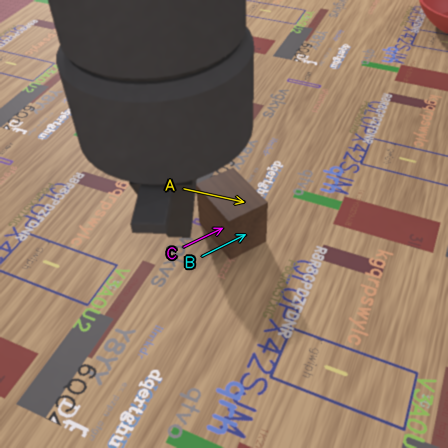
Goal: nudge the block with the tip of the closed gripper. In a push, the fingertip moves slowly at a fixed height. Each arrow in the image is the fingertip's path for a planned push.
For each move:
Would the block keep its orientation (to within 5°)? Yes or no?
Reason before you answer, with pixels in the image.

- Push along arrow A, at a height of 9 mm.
Center of mass: (231, 213)
Path: (183, 188) to (243, 202)
Looking along the push, its line passes 26 mm left of the center of mass.
Pushing on the left turns it clockwise.
Answer: No
